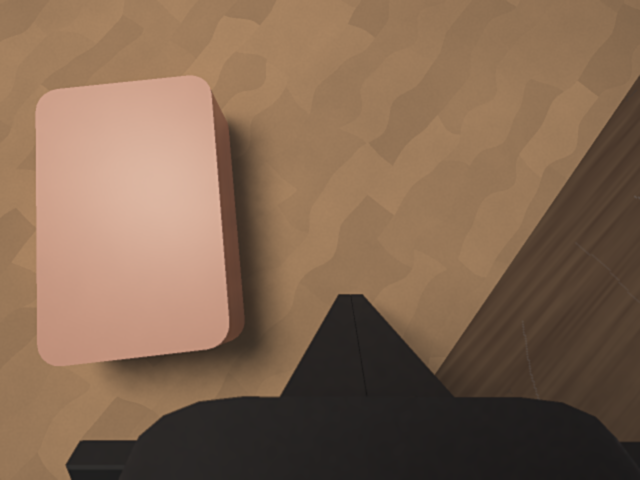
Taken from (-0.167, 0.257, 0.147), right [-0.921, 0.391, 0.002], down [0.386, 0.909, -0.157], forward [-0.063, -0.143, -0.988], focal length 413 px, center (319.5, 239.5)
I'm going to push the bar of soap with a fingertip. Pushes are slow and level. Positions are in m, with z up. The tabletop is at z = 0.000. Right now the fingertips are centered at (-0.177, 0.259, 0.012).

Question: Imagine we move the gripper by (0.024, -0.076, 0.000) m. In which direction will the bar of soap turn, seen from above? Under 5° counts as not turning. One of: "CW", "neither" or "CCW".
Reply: CCW
